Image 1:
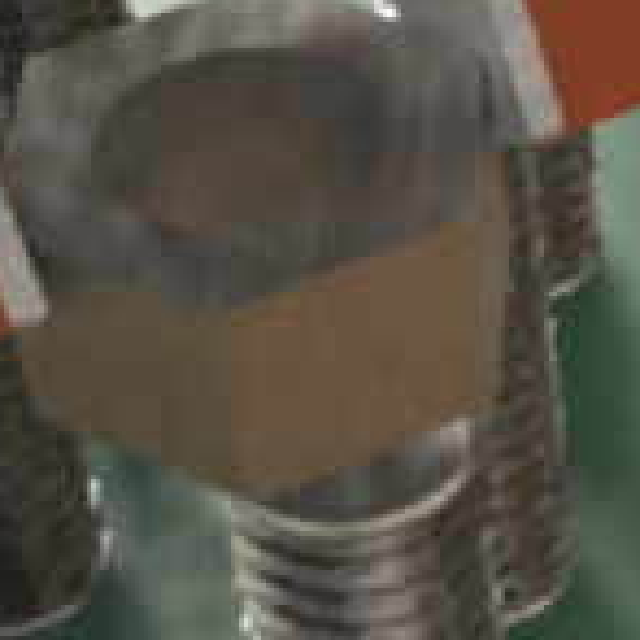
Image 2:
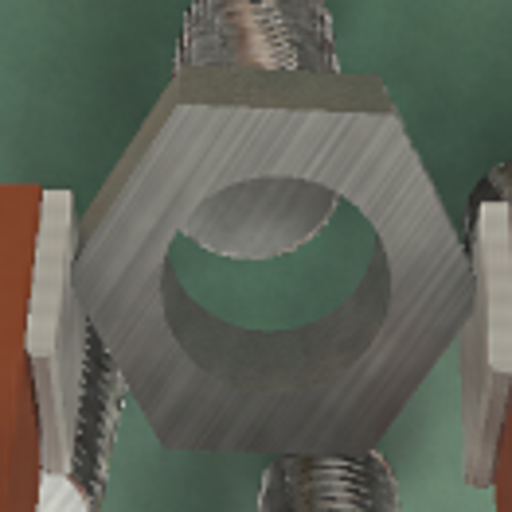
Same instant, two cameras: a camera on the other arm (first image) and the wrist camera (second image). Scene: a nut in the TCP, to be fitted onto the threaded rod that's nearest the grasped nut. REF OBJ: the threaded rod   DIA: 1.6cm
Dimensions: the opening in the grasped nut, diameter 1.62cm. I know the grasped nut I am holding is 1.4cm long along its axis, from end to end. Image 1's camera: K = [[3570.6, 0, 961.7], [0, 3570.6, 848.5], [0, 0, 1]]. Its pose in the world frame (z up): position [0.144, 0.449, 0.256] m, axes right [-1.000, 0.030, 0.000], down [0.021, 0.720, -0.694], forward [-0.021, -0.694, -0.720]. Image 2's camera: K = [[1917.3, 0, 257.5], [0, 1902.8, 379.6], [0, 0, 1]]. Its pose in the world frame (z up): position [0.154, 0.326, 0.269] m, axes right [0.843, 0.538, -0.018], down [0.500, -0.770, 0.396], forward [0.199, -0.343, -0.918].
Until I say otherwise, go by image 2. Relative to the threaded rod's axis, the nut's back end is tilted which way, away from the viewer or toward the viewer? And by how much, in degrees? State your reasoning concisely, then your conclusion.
If it were straight, the nut would be seen about 19° from end-on
It's seen about 17° from end-on
Its back end leans 19 - 17 = 2° toward the viewer, so its leading end points away from the viewer
=> toward, 2 deg

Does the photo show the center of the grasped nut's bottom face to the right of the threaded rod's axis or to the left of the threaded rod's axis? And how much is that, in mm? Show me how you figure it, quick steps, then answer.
Leading end at (270,232), threaded rod at (248,171)
Gap along the axis ≈ 7.5 mm
Pushed straight on, it lands at (271,202)
Its miss has a component of 24.7 px to the right
Scale that way ≈ 12.44 px/mm
Offset = 24.7 / 12.44 = 2.0 mm
=> right, 2.0 mm

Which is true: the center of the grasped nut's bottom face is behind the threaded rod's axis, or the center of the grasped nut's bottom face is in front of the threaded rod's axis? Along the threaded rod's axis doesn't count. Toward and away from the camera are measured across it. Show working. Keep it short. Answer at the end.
Image 2: leading end at (270,232), threaded rod at (248,171)
Image 1: leading end at (280,328), threaded rod at (346,442)
Let g be the gap along the axis, d the offset away from image 2's camera, and s the offset to the right in image 2
s ≈ 2.0 mm
In image 2 it looks 4.6 mm out along the axis: 0.29 g + 0.96 d - 0.02 s = 4.6
In image 1 it looks 7.0 mm out along the axis: 0.78 g + 0.59 d - 0.2 s = 7.0
Solving: g = 7.6 mm, d = 2.6 mm
=> behind
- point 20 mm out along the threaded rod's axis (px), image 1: (301,158)
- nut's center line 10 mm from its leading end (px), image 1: (252,189)
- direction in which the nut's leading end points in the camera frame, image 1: [0.01, 0.65, 0.76]
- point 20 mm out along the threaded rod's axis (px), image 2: (242,254)
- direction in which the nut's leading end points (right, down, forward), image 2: [-0.02, -0.36, 0.93]
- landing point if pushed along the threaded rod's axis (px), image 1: (298,430)
